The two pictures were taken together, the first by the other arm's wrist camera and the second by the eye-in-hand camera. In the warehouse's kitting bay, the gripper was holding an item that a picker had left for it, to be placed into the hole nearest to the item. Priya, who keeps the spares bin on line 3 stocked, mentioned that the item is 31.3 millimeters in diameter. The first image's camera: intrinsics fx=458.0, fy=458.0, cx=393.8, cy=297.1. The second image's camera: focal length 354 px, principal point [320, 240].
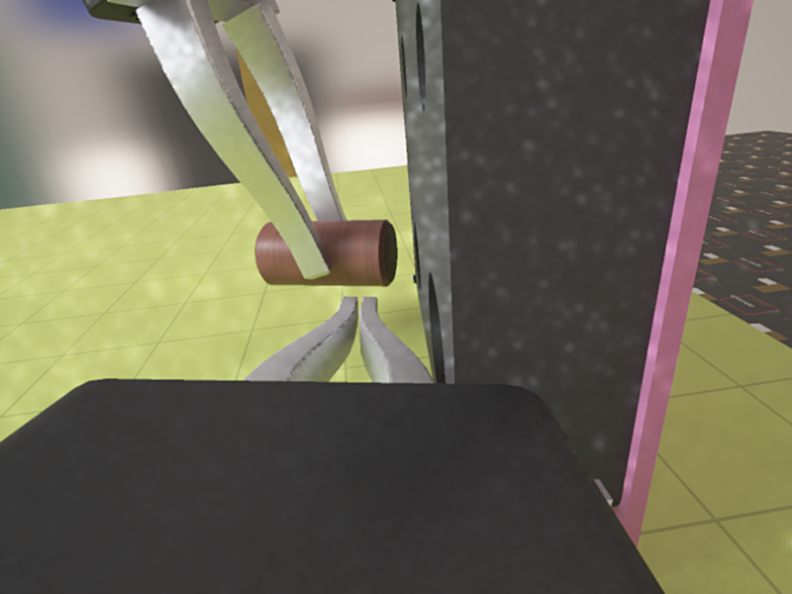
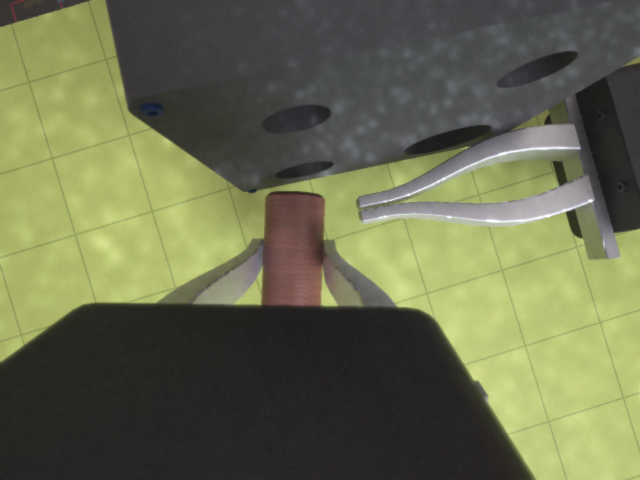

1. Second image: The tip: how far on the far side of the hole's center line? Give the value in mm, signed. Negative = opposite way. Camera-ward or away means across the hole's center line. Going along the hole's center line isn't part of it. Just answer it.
0
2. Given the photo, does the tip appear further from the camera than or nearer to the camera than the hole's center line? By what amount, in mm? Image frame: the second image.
0 mm
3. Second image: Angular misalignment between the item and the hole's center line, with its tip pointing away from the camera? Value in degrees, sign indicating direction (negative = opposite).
0
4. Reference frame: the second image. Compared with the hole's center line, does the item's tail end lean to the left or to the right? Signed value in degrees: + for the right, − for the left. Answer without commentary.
-14
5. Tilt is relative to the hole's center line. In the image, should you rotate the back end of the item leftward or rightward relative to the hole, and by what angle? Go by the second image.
Rightward, 14°
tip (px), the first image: [391, 253]
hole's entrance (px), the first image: [417, 256]
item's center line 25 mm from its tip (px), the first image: [340, 253]
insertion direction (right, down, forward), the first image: [1.00, -0.09, -0.01]
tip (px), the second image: [295, 194]
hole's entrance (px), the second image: [304, 170]
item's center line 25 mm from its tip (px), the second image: [293, 242]
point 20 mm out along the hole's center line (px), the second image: [312, 207]
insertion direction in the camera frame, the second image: [-0.21, -0.98, 0.00]
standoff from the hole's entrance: 12 mm
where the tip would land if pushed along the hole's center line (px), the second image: [291, 173]
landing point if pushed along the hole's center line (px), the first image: [416, 251]
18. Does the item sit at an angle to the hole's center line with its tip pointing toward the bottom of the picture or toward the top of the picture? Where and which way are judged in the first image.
down
